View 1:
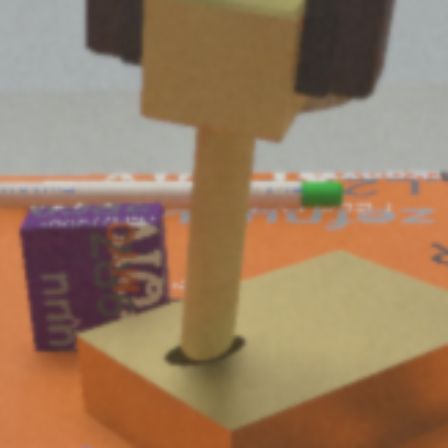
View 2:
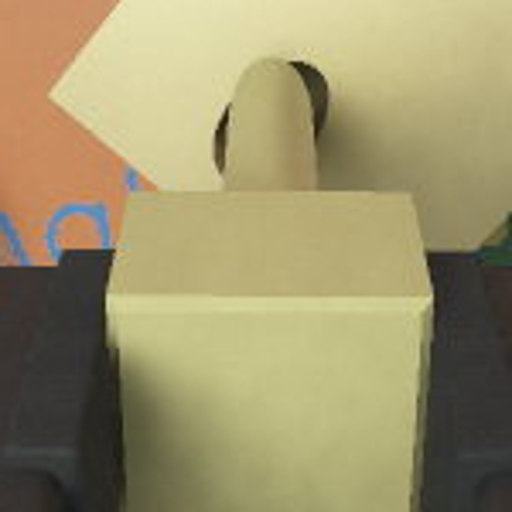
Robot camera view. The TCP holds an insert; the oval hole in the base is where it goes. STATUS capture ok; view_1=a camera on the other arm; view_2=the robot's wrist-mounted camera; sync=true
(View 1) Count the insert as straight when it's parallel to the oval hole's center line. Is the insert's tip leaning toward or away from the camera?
It's leaning away from the camera.
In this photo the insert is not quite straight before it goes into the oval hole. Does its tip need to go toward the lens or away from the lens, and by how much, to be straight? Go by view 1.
Toward the lens, 10°
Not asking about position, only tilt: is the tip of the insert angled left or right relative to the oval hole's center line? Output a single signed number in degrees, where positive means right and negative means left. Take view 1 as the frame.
-7
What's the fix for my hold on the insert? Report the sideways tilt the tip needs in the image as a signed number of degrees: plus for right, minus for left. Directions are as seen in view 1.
7°
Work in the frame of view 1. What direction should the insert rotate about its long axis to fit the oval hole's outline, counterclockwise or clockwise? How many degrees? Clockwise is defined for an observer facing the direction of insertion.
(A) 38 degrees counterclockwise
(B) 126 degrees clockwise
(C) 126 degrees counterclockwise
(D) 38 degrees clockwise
D
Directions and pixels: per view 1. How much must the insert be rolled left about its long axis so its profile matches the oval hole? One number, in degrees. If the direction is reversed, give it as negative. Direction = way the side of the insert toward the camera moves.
38
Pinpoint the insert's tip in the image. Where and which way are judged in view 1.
[208, 335]
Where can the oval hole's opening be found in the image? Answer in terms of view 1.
[205, 349]
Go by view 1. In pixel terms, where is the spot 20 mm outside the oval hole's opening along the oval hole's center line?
[201, 265]
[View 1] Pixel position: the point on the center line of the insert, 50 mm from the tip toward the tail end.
[227, 125]
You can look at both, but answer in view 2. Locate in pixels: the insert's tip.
[270, 124]
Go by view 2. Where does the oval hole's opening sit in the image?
[270, 124]
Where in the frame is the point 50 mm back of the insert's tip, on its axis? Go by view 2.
[269, 293]
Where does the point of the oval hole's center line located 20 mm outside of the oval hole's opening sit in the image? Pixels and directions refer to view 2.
[244, 160]
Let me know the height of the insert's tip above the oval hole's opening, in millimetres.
3 mm
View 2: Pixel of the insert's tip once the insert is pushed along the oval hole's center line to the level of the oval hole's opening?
[274, 119]
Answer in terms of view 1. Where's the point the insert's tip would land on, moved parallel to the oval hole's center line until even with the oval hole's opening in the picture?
[208, 348]
